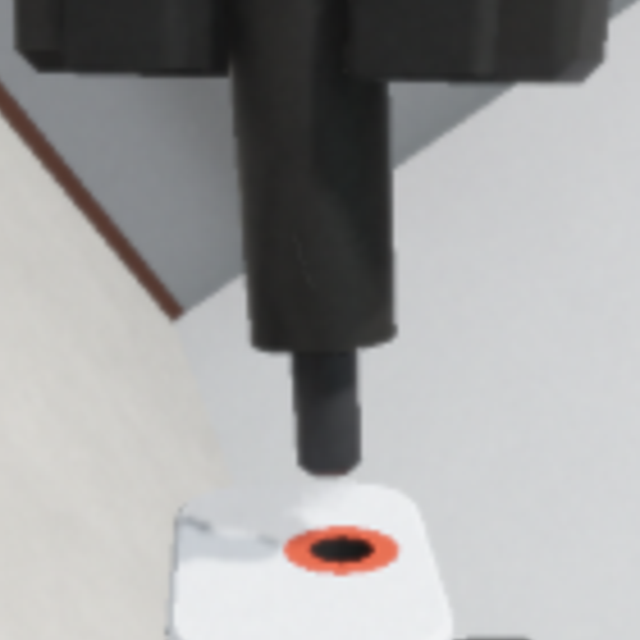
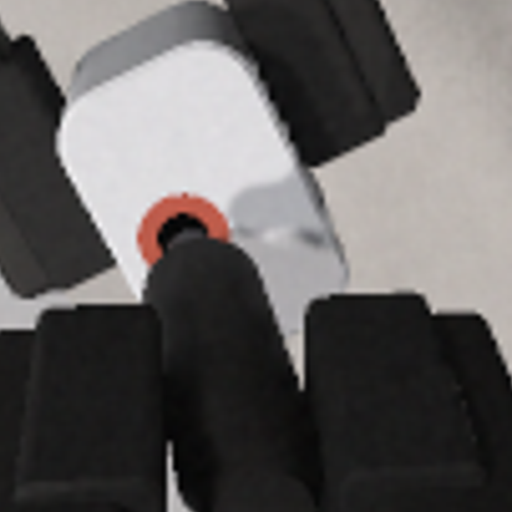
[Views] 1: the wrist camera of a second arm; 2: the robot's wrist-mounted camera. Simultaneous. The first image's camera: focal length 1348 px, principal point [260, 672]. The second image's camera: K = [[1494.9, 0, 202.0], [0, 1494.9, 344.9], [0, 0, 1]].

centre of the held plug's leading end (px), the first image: [330, 471]
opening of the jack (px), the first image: [341, 549]
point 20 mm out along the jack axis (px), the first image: [342, 321]
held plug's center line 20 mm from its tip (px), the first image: [317, 222]
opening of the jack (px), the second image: [183, 238]
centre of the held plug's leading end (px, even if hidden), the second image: [191, 251]
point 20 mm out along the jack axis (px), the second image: [187, 303]
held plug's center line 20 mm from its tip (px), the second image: [213, 332]
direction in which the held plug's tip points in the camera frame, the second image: [-0.11, -0.44, 0.89]
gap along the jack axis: 7.6 mm
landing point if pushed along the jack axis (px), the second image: [189, 228]
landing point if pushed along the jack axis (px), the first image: [330, 553]
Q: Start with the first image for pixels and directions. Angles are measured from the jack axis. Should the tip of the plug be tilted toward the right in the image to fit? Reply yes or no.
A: no
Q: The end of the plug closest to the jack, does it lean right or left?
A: It leans right.
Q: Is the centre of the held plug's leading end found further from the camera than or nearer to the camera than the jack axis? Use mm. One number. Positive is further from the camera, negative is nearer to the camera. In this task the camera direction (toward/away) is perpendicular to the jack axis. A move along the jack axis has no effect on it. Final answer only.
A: -0.8
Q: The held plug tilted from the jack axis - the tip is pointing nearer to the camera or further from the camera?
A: nearer
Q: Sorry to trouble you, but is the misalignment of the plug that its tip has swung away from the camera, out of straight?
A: No
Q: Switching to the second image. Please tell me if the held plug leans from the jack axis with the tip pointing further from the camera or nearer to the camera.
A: nearer
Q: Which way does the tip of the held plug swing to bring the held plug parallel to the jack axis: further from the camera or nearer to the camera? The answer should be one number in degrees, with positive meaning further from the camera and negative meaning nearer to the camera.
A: 4
